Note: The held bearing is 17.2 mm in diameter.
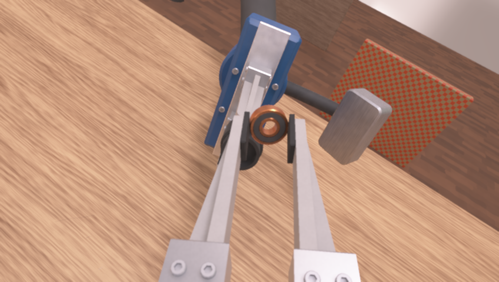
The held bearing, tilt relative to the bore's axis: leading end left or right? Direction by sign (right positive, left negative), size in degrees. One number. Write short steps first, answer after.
Leading end at (267, 122)
10 mm back along its center line: (270, 131)
If it were straight, that would be at (267, 132)
The difference has a component of 3.3 px right
At about 2.34 px/mm, that's 3.3 / 2.34 = 1.4 mm
Its tail end leans asin(1.4 / 10) = 8° that way, so its leading end points left
Answer: -8

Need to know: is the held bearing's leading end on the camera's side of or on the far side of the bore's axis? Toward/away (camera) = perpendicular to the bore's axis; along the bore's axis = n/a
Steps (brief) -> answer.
Leading end at (267, 122), bore at (240, 153)
Gap along the axis ≈ 14.2 mm
Pushed straight in, it lands at (268, 111)
Its miss has a component of 46.3 px towards the camera
Scale that way ≈ 1.73 px/mm
Offset = 46.3 / 1.73 = 26.8 mm
Answer: camera's side

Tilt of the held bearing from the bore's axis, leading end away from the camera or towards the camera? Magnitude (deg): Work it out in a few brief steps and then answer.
Leading end at (267, 122)
10 mm back along its center line: (270, 131)
If it were straight, that would be at (267, 132)
The difference has a component of 0.5 px towards the camera
At about 2.12 px/mm, that's 0.5 / 2.12 = 0.2 mm
Its tail end leans asin(0.2 / 10) = 1° that way, so its leading end points away from the camera
Answer: 1° away

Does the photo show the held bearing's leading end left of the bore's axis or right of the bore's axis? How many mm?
11.2 mm right
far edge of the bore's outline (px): (238, 167)
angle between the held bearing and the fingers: 21°
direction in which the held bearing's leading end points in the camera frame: [-0.06, -0.45, 0.89]
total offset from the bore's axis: 29.1 mm
